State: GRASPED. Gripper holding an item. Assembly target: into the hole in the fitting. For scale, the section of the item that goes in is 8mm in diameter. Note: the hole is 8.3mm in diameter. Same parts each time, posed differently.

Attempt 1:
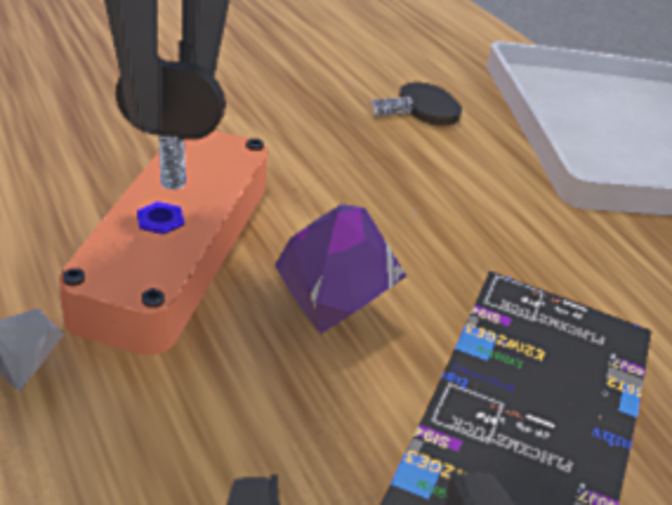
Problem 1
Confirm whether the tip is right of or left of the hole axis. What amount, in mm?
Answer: right, 4 mm
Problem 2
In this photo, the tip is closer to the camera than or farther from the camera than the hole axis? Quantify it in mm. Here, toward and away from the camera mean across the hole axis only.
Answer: farther, 3 mm
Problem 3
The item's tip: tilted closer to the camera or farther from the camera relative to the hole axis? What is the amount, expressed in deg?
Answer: closer, 0.5°

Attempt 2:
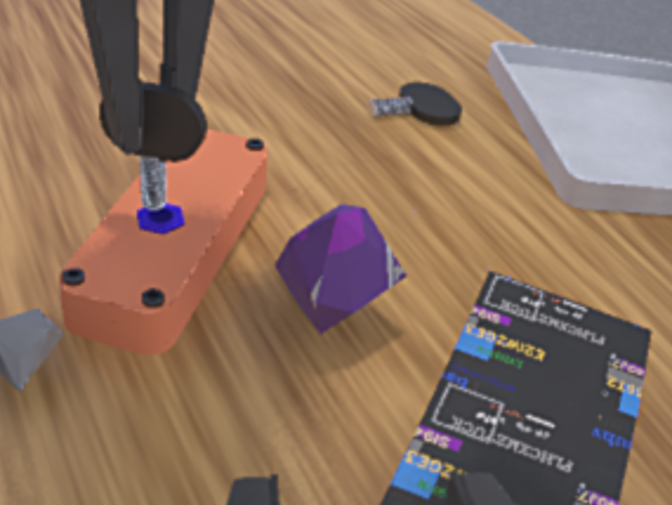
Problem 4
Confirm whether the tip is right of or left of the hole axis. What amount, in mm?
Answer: left, 2 mm
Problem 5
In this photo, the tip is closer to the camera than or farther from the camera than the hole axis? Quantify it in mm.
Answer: farther, 3 mm
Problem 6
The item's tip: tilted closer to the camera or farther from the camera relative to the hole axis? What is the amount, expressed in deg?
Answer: 0.0°

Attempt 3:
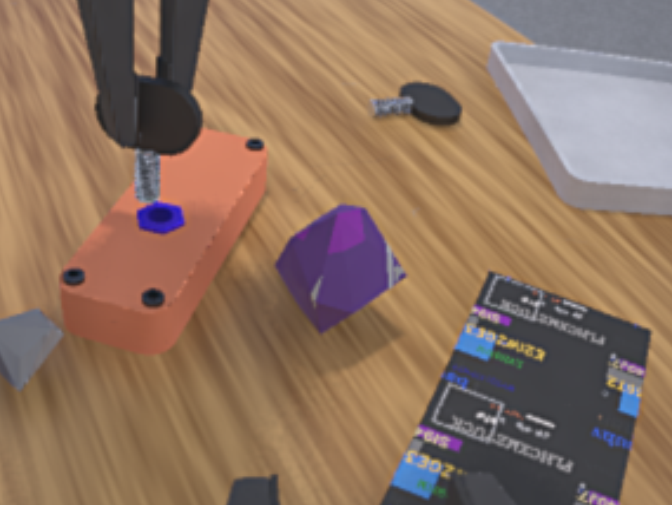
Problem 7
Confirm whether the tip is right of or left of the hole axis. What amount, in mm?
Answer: left, 4 mm
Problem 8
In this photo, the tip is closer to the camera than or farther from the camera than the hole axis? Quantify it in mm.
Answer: farther, 4 mm
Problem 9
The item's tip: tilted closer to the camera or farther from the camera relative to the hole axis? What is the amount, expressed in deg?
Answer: closer, 1.0°

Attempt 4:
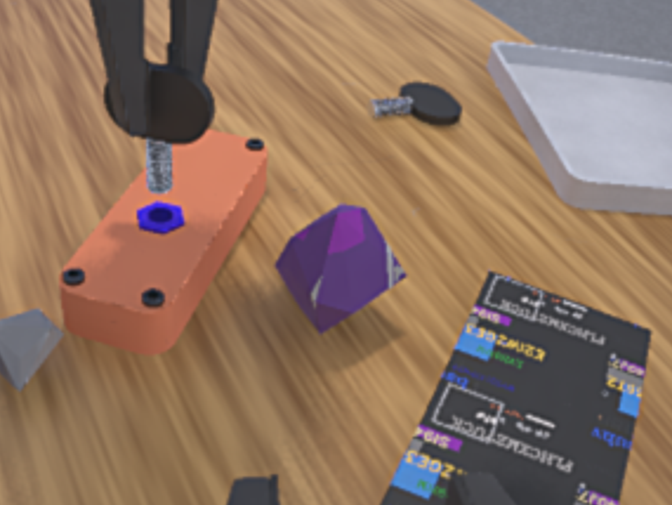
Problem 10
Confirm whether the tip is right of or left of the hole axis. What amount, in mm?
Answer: 0 mm
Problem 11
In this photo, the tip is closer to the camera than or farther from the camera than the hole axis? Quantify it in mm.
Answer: 0 mm
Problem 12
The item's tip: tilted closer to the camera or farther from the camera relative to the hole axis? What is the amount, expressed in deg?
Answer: farther, 0.1°

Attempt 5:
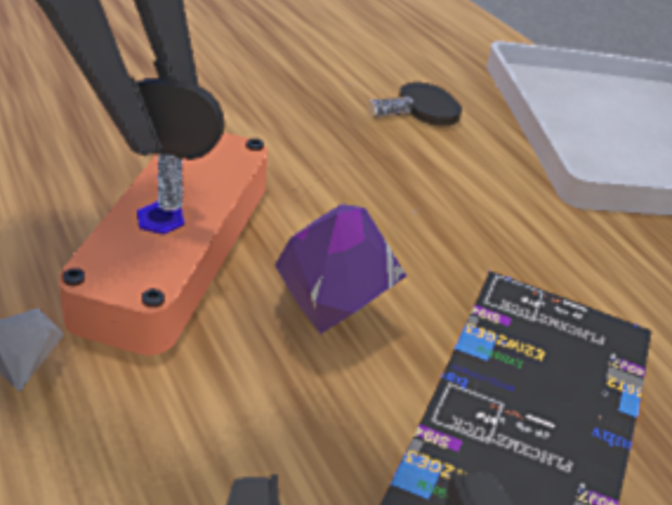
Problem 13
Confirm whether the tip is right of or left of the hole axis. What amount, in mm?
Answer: right, 3 mm
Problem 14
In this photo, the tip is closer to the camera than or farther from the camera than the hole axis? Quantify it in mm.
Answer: farther, 2 mm
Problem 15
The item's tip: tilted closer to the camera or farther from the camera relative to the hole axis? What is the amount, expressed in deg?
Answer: closer, 4.7°

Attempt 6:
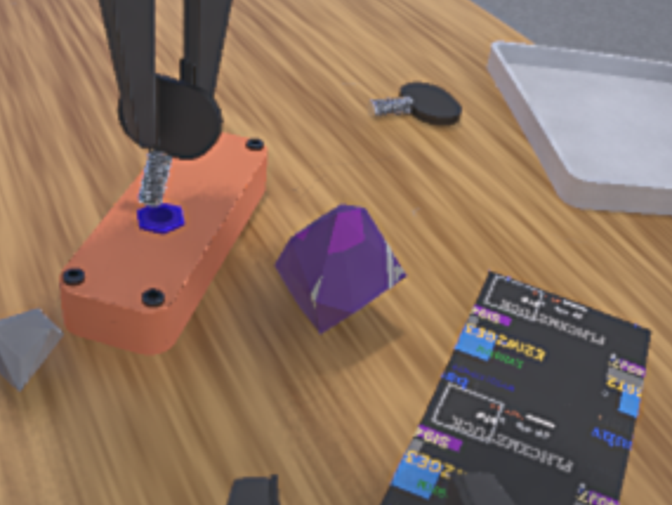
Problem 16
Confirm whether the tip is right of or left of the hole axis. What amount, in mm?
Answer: left, 3 mm
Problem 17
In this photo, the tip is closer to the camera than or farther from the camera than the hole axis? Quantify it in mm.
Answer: farther, 6 mm
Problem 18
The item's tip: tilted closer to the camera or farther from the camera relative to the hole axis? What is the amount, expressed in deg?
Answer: closer, 7.6°

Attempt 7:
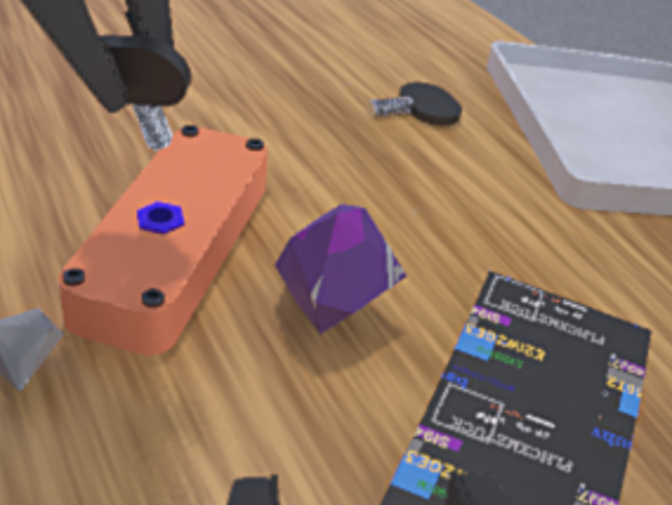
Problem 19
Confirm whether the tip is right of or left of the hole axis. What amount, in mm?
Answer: 0 mm
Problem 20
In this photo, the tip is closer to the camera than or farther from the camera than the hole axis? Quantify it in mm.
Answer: farther, 4 mm
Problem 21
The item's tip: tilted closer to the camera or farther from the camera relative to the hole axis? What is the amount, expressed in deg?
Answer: farther, 16.5°

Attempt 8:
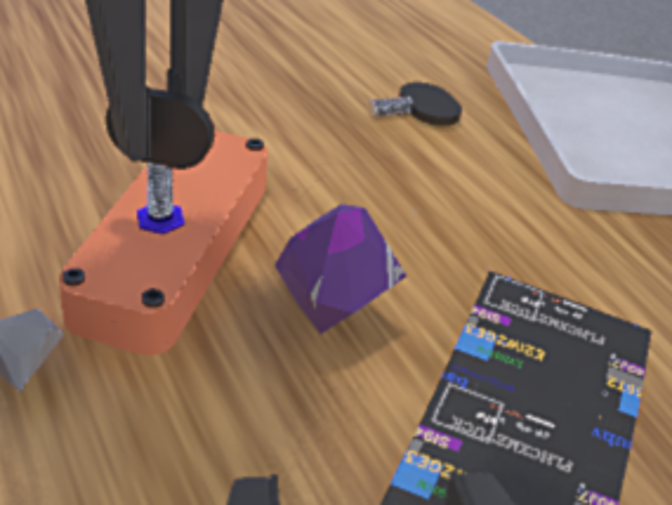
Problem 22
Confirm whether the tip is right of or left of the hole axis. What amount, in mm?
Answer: 0 mm
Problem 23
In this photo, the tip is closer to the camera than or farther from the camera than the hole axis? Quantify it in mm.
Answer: 0 mm
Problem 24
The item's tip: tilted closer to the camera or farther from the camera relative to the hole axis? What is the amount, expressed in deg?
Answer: 0.0°
